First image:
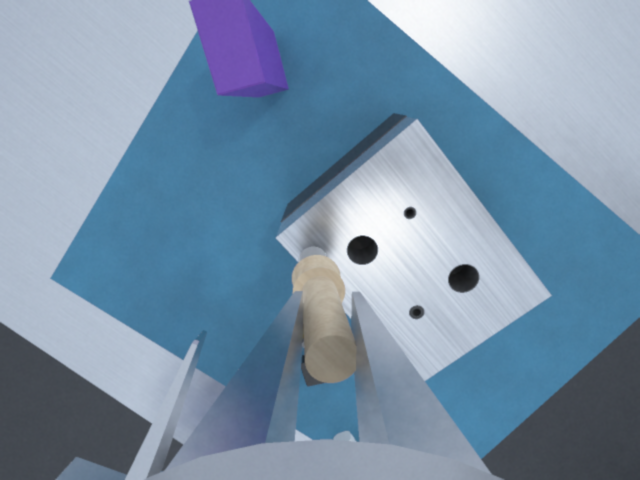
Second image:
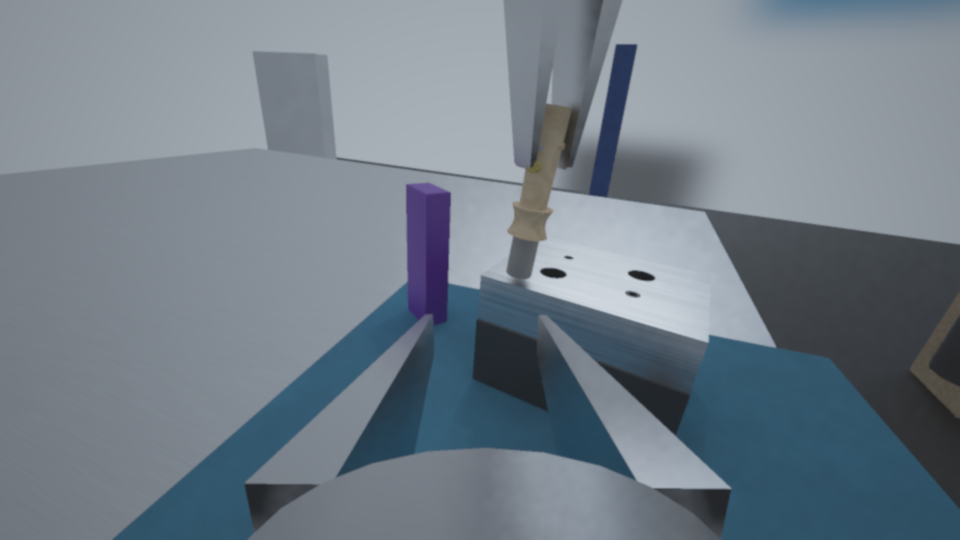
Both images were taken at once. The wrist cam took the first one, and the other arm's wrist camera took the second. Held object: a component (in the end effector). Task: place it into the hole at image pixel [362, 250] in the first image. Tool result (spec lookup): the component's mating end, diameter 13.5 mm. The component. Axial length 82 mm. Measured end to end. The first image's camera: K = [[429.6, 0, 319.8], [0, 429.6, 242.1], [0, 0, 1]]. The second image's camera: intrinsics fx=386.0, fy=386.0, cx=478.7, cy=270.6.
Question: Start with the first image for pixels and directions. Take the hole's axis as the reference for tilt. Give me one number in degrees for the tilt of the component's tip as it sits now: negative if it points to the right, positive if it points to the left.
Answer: +6°
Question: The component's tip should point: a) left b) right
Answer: b
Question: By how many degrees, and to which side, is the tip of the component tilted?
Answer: 6° to the left
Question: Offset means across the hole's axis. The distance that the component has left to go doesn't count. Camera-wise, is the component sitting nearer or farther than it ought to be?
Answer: farther
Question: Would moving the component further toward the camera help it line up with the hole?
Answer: Yes
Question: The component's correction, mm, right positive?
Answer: 23 mm
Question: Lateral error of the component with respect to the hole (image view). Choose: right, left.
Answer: Left
